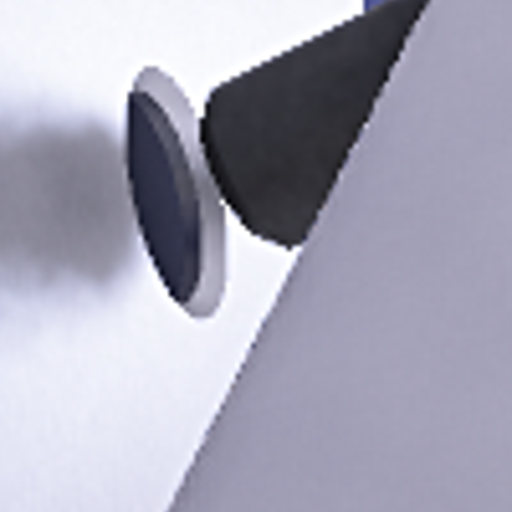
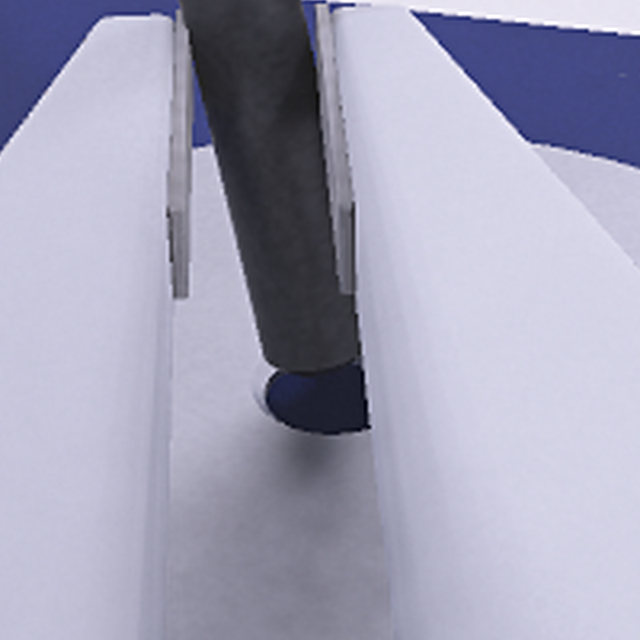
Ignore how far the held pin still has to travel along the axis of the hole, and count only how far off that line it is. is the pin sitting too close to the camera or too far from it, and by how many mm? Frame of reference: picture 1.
too close to the camera, 1 mm
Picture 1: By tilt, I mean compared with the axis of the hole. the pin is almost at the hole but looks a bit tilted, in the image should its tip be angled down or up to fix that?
its tip should be angled up.
